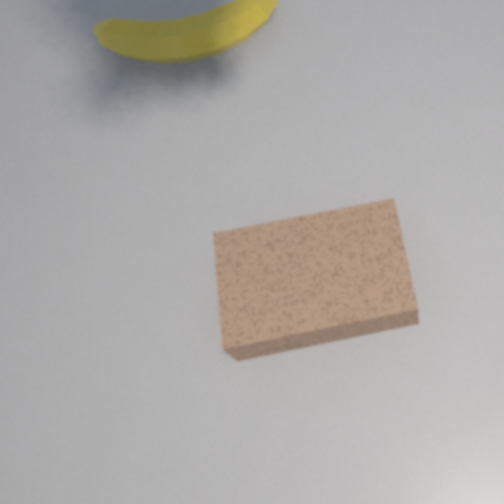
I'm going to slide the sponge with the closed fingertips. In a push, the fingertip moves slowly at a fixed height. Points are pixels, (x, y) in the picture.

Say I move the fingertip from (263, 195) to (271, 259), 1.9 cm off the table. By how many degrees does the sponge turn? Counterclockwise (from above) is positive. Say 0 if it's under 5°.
21
